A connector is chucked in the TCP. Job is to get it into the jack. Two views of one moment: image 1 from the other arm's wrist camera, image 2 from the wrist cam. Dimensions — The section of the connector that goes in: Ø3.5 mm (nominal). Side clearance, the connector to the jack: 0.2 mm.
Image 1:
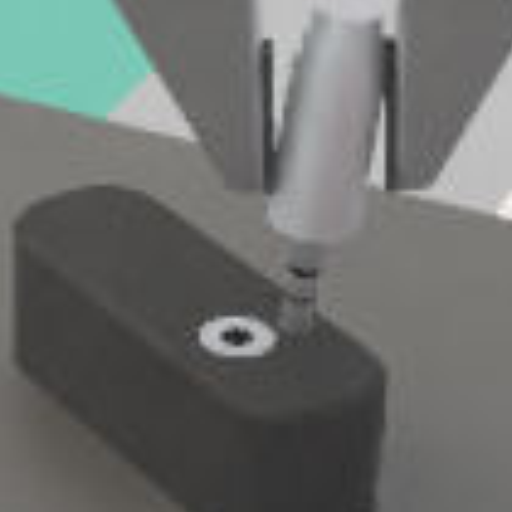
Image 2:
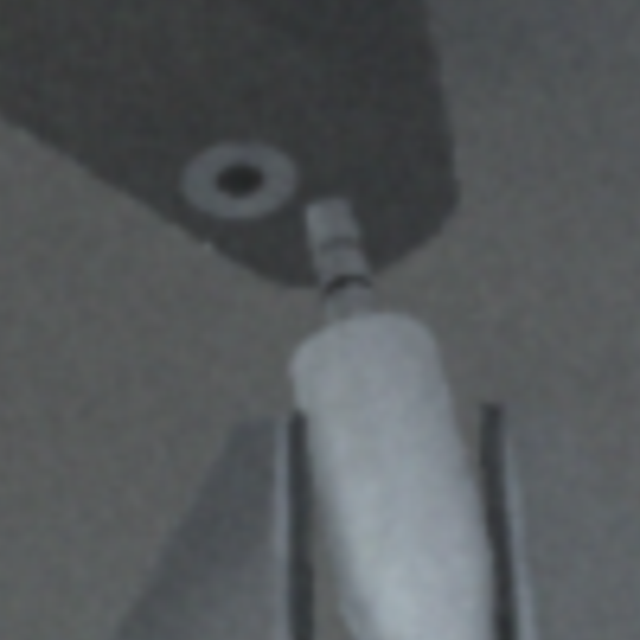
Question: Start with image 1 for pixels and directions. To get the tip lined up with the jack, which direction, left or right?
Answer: left
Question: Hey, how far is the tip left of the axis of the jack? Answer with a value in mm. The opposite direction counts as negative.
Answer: -6.3
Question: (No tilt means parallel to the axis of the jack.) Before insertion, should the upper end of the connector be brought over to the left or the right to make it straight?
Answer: left
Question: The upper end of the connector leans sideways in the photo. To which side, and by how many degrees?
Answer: Right, 6°
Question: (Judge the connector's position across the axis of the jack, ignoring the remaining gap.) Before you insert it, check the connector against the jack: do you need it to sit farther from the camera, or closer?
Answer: Farther
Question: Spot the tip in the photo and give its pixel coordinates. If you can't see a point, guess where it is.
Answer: [294, 329]
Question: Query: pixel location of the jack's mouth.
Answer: [236, 337]
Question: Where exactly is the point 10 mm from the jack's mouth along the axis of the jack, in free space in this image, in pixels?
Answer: [240, 259]
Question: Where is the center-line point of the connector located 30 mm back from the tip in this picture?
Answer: [336, 87]
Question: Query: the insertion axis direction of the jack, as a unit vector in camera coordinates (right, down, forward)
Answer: [-0.01, 0.87, 0.49]
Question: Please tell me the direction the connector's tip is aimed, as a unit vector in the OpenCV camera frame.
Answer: [-0.10, 0.86, 0.49]
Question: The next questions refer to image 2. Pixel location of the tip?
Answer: [327, 208]
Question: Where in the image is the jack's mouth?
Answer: [240, 180]
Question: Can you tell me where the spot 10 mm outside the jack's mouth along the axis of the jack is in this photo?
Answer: [247, 286]
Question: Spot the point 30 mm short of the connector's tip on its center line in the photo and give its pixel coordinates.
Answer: [411, 559]
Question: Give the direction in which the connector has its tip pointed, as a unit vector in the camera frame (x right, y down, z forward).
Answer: [-0.20, -0.75, 0.64]
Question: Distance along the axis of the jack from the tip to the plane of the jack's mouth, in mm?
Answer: 2.2 mm
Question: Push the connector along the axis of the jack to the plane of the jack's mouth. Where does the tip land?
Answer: [325, 186]
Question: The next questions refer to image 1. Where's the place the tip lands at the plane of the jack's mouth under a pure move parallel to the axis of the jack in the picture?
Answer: [292, 347]
